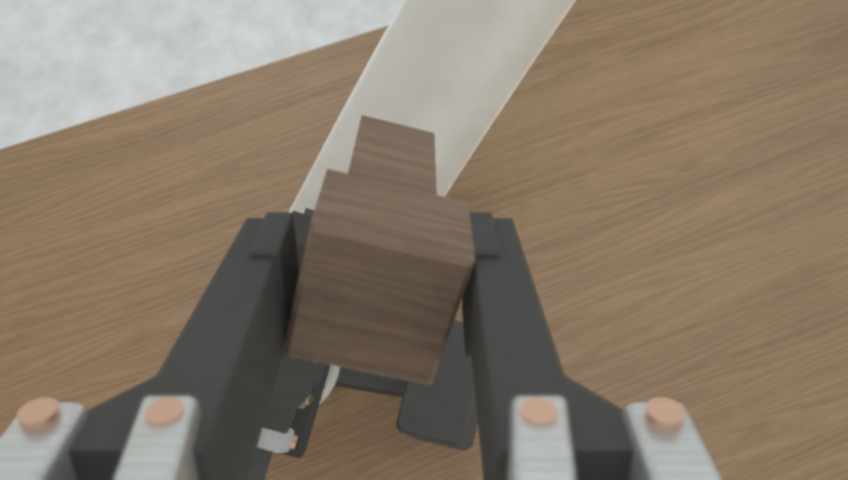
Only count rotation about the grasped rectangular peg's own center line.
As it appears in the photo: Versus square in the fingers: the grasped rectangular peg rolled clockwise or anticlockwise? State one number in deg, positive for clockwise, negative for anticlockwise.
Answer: +14.8
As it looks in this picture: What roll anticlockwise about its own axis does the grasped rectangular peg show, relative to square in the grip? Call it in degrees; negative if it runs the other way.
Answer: -14.8
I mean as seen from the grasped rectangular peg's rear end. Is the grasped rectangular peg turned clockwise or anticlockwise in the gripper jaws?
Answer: Clockwise
